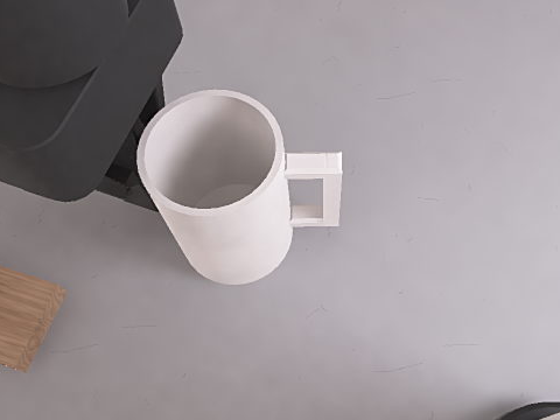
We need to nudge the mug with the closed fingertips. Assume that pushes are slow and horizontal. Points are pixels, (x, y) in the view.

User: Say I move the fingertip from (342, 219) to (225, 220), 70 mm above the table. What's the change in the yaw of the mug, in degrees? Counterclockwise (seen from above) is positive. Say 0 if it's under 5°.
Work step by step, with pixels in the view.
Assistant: In the view, it goes mostly left.
The center of mass is at (238, 200). Projected to the push's height, it's at (231, 177).
The push's line passes below the center of mass.
Pushing left, below the center of mass, turns it clockwise.
Answer: -31
